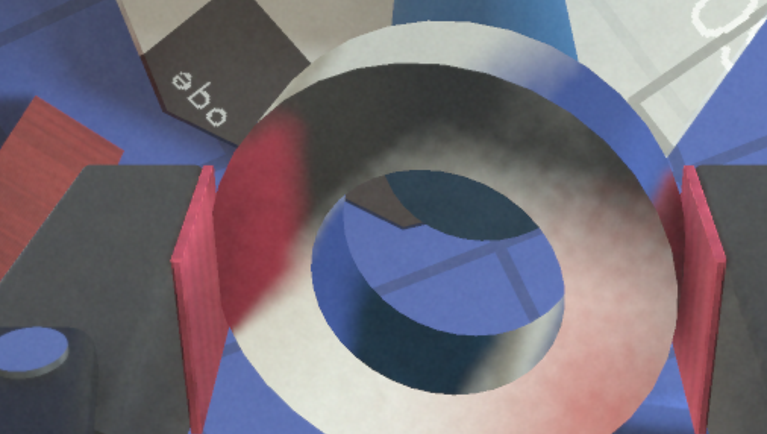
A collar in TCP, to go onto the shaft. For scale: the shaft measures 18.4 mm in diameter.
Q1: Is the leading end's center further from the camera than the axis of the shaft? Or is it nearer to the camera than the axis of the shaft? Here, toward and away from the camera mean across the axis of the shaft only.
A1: further

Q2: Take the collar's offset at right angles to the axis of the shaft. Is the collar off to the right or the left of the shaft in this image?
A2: The left

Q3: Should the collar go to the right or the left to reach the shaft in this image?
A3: The right
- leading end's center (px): x=460, y=232
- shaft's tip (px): x=486, y=147
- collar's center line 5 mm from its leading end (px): x=446, y=263
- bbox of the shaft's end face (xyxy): [379, 46, 593, 240]
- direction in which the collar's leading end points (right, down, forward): [0.22, -0.49, 0.84]
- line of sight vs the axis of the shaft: 26°
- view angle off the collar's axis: 32°
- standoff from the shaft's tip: 8.2 mm
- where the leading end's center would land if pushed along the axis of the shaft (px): x=459, y=186
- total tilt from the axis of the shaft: 13°
